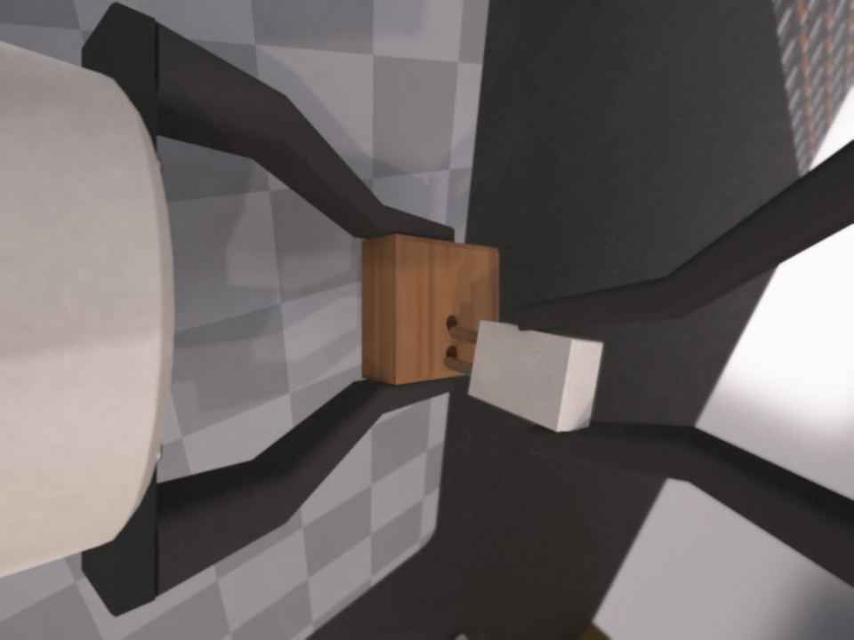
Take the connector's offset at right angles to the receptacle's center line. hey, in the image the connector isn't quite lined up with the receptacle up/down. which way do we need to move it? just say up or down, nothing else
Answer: up
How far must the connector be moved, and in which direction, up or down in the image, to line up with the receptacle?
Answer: 2 mm up
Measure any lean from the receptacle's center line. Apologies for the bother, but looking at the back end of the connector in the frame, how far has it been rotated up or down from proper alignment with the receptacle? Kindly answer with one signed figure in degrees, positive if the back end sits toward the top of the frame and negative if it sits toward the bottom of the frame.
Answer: -7°
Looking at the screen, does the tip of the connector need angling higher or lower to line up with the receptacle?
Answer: Lower
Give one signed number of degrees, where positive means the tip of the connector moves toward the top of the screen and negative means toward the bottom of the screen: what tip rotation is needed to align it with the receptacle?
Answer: -7
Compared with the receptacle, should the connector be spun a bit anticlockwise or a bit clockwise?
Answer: anticlockwise
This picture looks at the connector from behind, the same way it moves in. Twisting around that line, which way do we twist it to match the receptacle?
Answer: Counterclockwise.
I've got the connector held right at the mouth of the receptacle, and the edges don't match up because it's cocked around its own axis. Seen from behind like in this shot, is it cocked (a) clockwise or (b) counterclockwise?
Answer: a
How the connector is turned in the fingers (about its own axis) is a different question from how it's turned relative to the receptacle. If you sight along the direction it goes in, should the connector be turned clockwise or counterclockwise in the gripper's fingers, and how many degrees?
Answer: Counterclockwise, 8 degrees
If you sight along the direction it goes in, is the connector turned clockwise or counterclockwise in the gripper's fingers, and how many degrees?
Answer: Clockwise, 8 degrees
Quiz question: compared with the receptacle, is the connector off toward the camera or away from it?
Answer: Toward it
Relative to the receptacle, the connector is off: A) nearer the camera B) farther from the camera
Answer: A
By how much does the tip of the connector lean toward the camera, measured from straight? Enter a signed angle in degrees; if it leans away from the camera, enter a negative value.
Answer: -8°
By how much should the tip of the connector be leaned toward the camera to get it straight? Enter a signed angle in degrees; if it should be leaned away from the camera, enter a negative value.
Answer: 8°
